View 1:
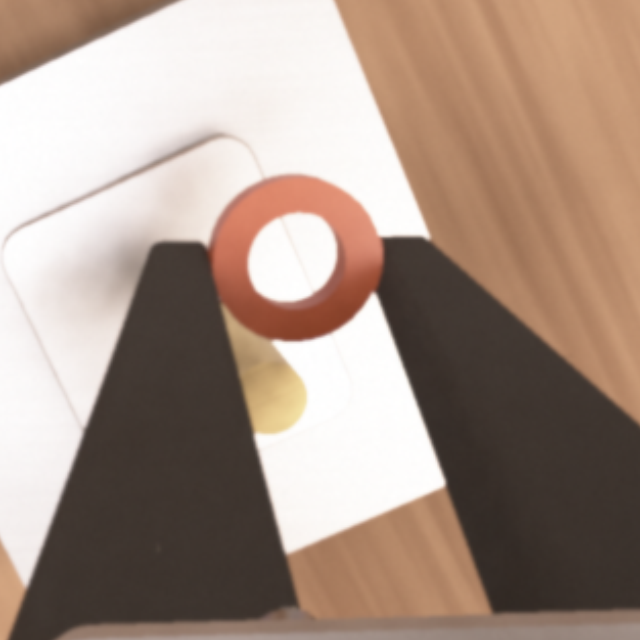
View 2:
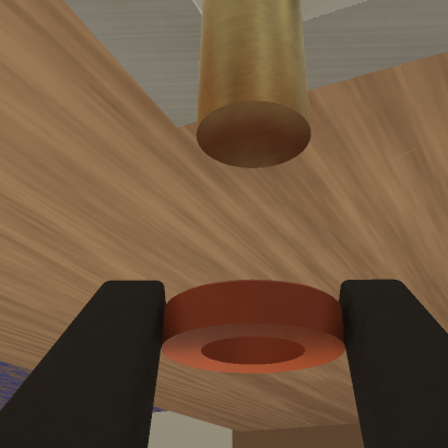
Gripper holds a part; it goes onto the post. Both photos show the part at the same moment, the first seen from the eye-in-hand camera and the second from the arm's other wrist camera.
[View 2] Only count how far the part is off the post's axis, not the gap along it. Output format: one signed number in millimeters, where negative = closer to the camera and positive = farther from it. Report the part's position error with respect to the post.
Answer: 25
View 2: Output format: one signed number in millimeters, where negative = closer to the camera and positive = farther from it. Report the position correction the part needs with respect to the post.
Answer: -25
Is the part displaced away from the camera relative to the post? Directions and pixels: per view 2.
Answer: Yes
